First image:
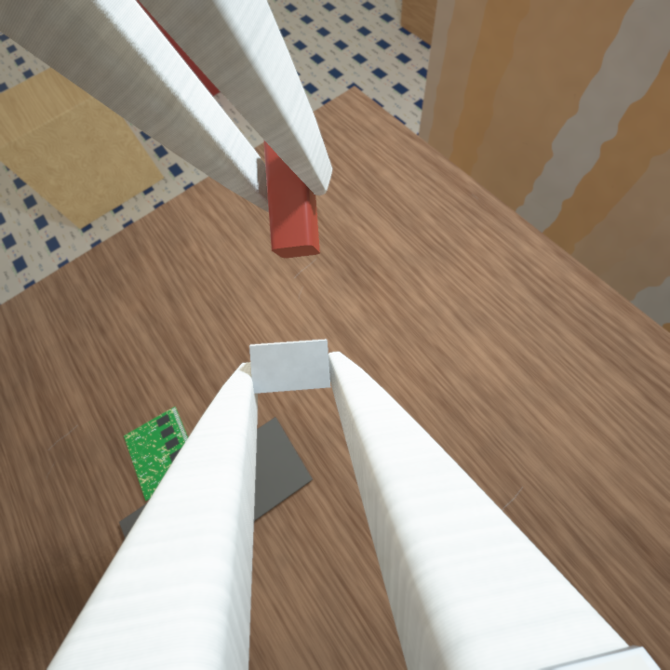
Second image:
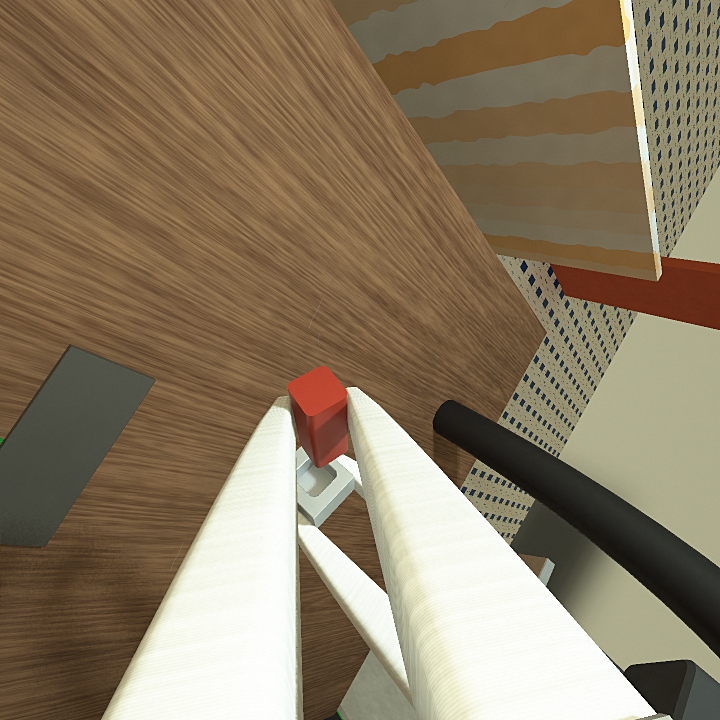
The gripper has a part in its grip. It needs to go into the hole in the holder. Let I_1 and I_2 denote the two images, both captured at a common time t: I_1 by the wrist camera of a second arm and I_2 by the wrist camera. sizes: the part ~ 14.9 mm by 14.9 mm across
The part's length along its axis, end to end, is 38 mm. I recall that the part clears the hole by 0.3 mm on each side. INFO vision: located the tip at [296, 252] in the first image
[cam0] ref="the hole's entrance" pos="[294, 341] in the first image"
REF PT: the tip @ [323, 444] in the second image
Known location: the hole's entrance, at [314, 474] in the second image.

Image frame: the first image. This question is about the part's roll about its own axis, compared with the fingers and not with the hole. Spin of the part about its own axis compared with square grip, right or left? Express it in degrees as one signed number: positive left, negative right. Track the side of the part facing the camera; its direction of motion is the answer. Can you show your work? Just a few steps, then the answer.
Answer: Across its tip, its midline runs from [276, 254] to [316, 249]
Square in the fingers, that would run from [281, 256] to [312, 247]
So it's rolled about 25° right
Answer: -25
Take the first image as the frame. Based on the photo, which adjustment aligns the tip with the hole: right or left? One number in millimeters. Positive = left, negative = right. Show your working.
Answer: Tip at [296, 252], hole at [294, 341]
Gap along the axis ≈ 31.8 mm
Pushed straight in, it lands at [302, 341]
Its miss has a component of 8.8 px right
Scale that way ≈ 2.78 px/mm
Offset = 8.8 / 2.78 = 3.2 mm
Answer: 3.2
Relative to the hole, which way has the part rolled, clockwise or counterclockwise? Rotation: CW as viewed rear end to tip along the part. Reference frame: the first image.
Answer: clockwise
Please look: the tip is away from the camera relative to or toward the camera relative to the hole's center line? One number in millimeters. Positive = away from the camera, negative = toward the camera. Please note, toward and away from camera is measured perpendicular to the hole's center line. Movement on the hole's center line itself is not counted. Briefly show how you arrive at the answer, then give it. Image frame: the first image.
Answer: The first image: tip at [296, 252], hole at [294, 341]
The second image: tip at [323, 444], hole at [314, 474]
Let g be the gap along the axis, d the offset away from the first image's camera, and s the offset to the right in the first image
s ≈ 3.2 mm
In the first image it looks 31.9 mm out along the axis: 1.0 g = 31.9
In the second image it looks 10.1 mm out along the axis: 0.38 g + 0.74 d + 0.55 s = 10.1
Solving: g = 31.9 mm, d = -5.1 mm
Answer: -5.1
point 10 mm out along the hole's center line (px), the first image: [292, 314]
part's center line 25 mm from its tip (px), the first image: [291, 182]
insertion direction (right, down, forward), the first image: [0.07, 1.00, -0.01]
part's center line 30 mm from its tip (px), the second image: [319, 404]
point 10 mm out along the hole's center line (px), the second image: [313, 465]
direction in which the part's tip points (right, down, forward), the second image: [-0.02, 0.62, 0.78]
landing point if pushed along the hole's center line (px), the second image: [327, 476]
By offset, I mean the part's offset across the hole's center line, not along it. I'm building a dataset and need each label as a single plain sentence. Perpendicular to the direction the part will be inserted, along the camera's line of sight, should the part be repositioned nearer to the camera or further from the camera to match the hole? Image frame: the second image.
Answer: It should be repositioned further from the camera.
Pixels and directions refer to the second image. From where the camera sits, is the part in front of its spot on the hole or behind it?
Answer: in front
